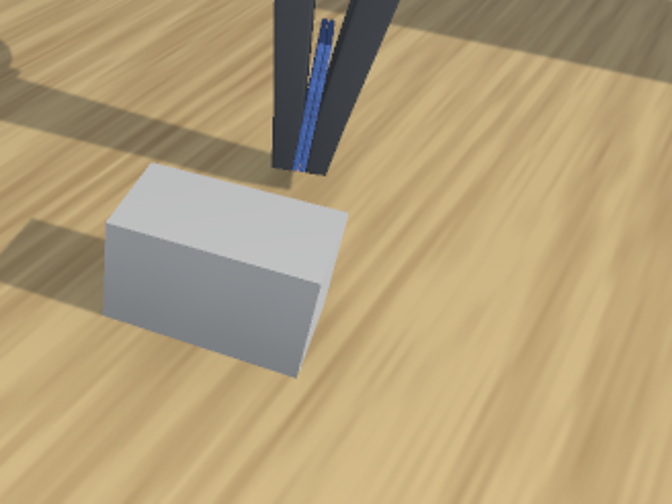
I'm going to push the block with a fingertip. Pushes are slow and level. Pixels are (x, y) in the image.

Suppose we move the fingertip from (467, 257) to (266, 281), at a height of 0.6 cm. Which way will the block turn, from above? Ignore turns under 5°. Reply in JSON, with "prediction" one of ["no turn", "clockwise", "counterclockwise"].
{"prediction": "clockwise"}
